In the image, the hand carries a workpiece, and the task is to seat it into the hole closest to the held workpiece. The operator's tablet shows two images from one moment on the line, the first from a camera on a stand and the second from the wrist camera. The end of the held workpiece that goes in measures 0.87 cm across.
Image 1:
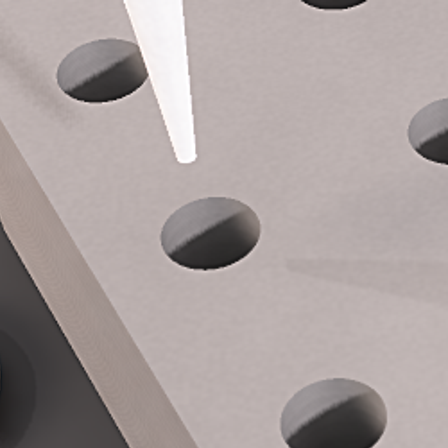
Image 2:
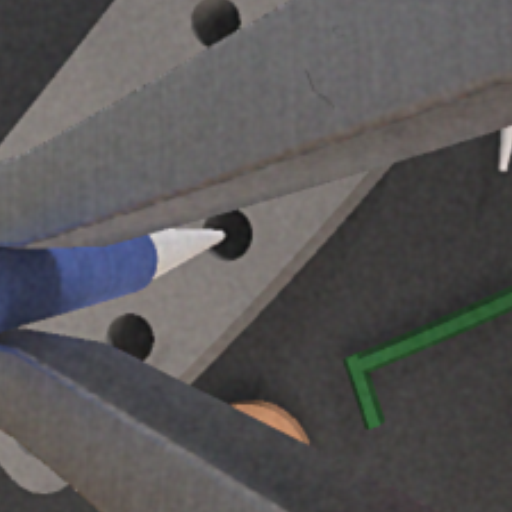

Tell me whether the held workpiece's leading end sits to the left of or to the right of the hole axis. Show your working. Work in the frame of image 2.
Tip at [219, 235], hole at [227, 234]
Gap along the axis ≈ 11.1 mm
Pushed straight in, it lands at [231, 234]
Its miss has a component of 4.1 px right
Scale that way ≈ 5.11 px/mm
Offset = 4.1 / 5.11 = 0.8 mm
Answer: right
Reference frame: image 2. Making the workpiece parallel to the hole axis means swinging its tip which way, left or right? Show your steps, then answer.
Tip at [219, 235]
50 mm back along its center line: [83, 269]
If it were straight, that would be at [145, 243]
The difference has a component of 63.0 px left
At about 7.01 px/mm, that's 63.0 / 7.01 = 9.0 mm
Its back end leans asin(9.0 / 50) = 10° that way, so its tip points right
Answer: left
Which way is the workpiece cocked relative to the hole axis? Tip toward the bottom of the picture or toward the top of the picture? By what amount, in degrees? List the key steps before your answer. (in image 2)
Tip at [219, 235]
50 mm back along its center line: [83, 269]
If it were straight, that would be at [145, 243]
The difference has a component of 27.5 px toward the bottom of the picture
At about 7.59 px/mm, that's 27.5 / 7.59 = 3.6 mm
Its back end leans asin(3.6 / 50) = 4° that way, so its tip points toward the top of the picture
Answer: up, 4 degrees
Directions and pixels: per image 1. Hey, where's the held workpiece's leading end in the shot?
[186, 157]
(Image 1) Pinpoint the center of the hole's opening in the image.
[210, 233]
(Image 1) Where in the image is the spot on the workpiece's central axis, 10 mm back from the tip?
[167, 64]
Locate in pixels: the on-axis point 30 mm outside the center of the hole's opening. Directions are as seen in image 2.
[191, 237]
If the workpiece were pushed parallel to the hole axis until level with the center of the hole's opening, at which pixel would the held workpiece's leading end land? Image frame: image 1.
[207, 238]
